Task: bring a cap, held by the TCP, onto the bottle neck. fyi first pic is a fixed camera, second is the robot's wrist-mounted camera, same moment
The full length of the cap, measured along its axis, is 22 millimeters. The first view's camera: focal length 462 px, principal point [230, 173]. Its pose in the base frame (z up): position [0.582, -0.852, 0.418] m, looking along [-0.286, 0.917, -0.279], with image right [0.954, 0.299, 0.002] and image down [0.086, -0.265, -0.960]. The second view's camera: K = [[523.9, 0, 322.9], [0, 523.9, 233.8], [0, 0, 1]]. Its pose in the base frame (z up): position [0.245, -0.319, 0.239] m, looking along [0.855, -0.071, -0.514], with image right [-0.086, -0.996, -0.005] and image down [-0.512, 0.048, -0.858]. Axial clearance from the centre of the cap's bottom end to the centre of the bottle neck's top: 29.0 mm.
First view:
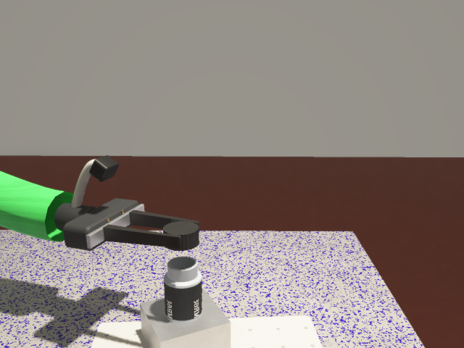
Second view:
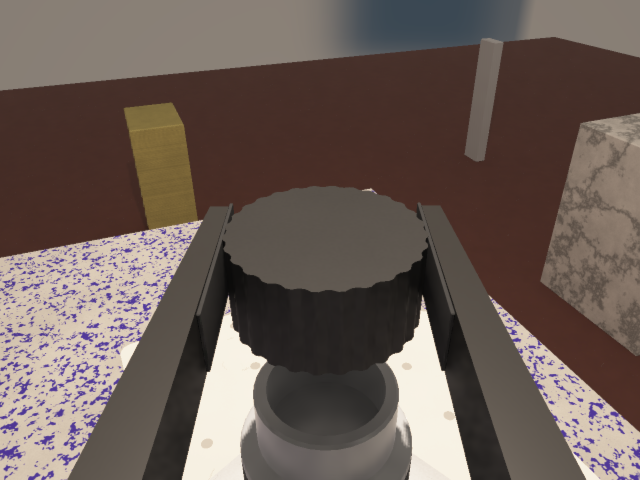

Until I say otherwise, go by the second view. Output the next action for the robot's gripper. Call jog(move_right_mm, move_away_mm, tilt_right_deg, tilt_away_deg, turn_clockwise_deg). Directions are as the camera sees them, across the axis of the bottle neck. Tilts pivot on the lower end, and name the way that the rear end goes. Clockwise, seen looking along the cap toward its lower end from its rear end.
jog(0.0, 0.5, 0, 0, 0)
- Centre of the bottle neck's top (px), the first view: [182, 262]
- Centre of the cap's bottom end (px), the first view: [181, 243]
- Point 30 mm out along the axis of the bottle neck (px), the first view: [181, 242]
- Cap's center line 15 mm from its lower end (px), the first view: [181, 232]
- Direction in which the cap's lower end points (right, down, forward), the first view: [0.00, 0.96, 0.28]
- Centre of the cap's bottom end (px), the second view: [325, 306]
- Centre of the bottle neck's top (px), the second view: [325, 385]
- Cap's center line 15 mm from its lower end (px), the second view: [325, 257]
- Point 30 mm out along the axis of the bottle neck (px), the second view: [325, 301]
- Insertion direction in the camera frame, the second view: [0.01, 0.86, 0.51]
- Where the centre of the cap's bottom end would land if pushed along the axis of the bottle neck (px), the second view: [325, 386]
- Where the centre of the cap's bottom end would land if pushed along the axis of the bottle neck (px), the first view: [182, 262]
